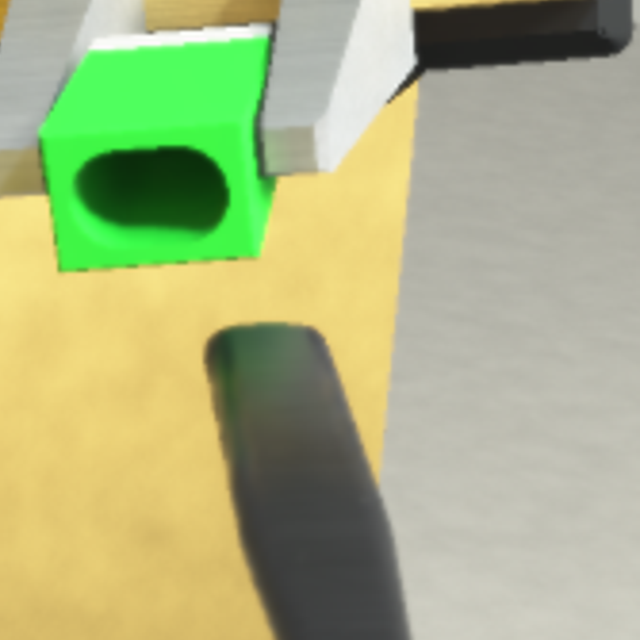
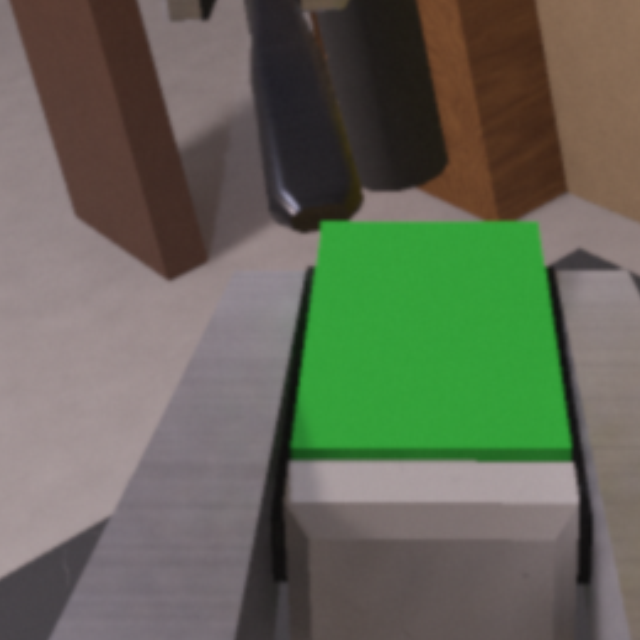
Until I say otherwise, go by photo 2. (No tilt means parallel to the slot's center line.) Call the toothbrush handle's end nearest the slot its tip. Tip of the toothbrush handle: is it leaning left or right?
Right.

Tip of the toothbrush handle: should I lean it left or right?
Left.

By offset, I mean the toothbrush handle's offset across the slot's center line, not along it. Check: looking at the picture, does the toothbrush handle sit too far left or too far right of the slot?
Too far left

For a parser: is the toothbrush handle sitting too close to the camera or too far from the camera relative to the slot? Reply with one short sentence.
It is too far from the camera.

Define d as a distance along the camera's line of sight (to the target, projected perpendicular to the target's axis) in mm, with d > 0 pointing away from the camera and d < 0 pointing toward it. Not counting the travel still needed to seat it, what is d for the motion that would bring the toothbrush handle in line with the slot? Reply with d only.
-7.1

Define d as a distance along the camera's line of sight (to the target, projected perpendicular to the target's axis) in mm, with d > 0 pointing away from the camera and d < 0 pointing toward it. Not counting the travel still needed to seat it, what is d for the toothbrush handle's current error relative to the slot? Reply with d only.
7.1
